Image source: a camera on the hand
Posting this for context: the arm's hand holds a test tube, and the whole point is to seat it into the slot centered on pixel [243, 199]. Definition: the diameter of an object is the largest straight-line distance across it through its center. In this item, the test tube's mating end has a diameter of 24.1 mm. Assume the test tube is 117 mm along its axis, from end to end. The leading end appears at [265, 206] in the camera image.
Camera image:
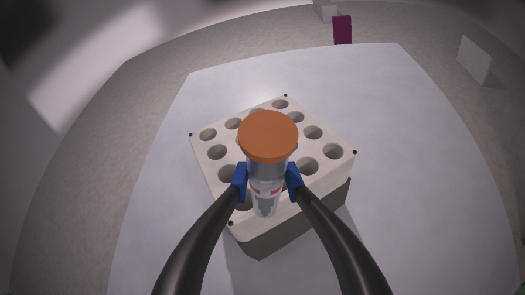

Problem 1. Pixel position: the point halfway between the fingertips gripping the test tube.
[266, 168]
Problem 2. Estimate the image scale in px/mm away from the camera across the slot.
0.8
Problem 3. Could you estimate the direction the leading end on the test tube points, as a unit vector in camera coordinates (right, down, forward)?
[0.00, 0.56, 0.83]
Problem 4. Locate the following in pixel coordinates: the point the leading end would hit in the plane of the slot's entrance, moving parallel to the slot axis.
[265, 209]
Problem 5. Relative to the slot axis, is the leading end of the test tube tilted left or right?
left
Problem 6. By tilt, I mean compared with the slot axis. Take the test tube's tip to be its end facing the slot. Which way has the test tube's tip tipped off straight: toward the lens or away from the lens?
Away from the lens, by 11°.
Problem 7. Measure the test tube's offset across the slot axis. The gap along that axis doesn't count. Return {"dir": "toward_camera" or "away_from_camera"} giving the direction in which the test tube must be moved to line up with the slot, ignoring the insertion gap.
{"dir": "away_from_camera"}
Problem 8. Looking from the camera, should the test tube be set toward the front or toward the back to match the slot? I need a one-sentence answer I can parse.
It should be set toward the back.
